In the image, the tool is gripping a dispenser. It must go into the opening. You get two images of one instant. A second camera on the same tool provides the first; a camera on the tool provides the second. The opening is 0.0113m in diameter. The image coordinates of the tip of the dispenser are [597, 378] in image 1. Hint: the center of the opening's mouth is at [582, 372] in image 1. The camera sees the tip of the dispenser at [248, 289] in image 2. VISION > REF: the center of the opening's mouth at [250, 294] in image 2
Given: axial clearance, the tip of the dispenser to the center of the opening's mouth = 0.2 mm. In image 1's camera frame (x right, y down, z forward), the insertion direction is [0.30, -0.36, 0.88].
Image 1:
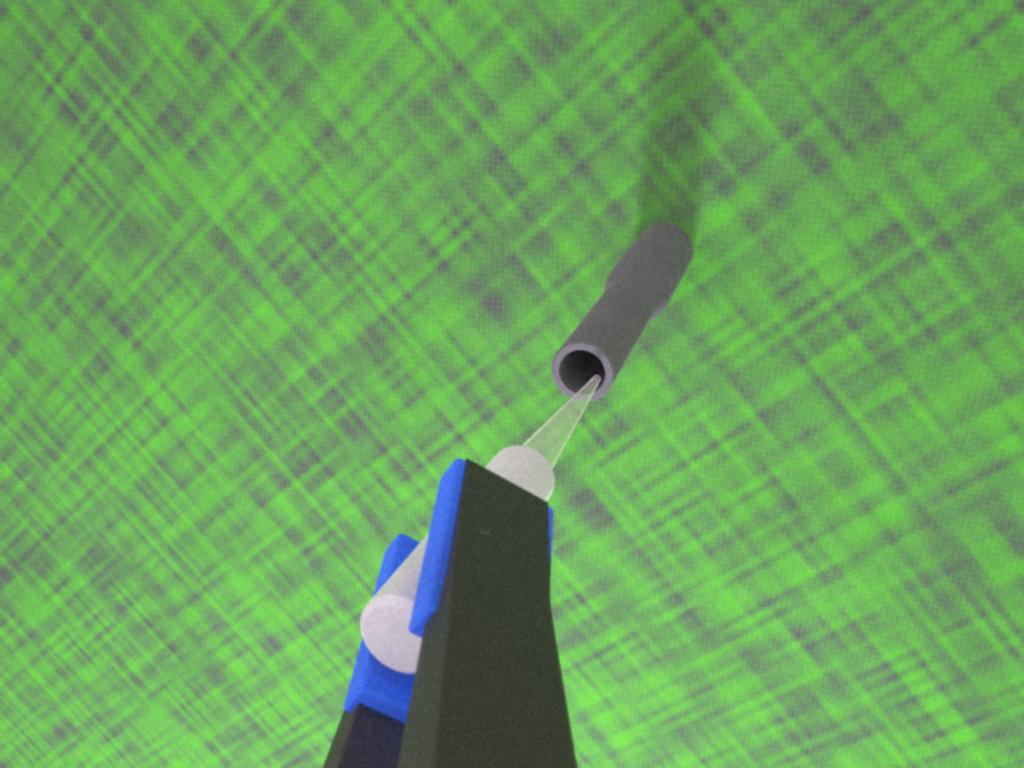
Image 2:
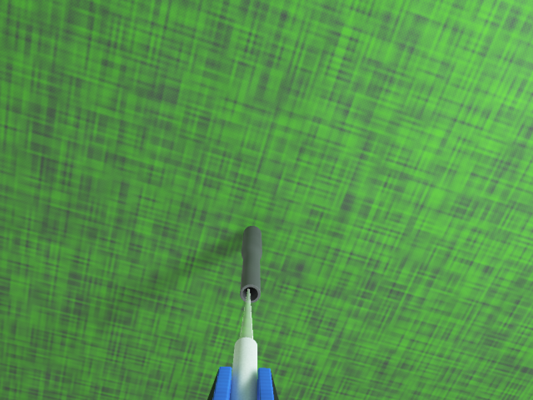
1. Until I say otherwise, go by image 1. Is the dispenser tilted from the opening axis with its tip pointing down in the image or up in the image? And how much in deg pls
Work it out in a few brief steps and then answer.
Tip at [597, 378]
50 mm back along its center line: [530, 465]
If it were straight, that would be at [538, 471]
The difference has a component of 5.2 px up in the image
At about 4.73 px/mm, that's 5.2 / 4.73 = 1.1 mm
Its rear end leans asin(1.1 / 50) = 1° that way, so its tip points down in the image
So: 1° down
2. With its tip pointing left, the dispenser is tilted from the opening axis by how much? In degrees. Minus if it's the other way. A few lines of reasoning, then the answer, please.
Tip at [597, 378]
50 mm back along its center line: [530, 465]
If it were straight, that would be at [538, 471]
The difference has a component of 8.1 px left
At about 5.14 px/mm, that's 8.1 / 5.14 = 1.6 mm
Its rear end leans asin(1.6 / 50) = 2° that way, so its tip points right
So: -2
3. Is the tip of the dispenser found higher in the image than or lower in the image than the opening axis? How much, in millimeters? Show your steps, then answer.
Tip at [597, 378], opening at [582, 372]
Gap along the axis ≈ 0.2 mm
Pushed straight in, it lands at [597, 377]
Its miss has a component of 3.6 px down in the image
Scale that way ≈ 3.94 px/mm
Offset = 3.6 / 3.94 = 0.9 mm
So: 0.9 mm lower
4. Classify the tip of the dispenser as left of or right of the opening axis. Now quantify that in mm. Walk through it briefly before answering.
Tip at [597, 378], opening at [582, 372]
Gap along the axis ≈ 0.2 mm
Pushed straight in, it lands at [597, 377]
Its miss has a component of 15.8 px right
Scale that way ≈ 4.16 px/mm
Offset = 15.8 / 4.16 = 3.8 mm
So: 3.8 mm right
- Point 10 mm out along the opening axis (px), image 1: [571, 387]
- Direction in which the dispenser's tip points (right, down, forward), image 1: [0.33, -0.33, 0.88]
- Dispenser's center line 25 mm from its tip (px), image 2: [247, 311]
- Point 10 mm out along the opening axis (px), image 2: [250, 301]
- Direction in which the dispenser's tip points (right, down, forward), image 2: [0.00, -0.30, 0.95]
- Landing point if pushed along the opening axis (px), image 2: [248, 289]
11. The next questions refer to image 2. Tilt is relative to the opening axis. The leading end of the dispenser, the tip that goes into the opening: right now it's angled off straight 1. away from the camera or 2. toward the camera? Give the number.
2
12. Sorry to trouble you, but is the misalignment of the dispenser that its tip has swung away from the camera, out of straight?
No
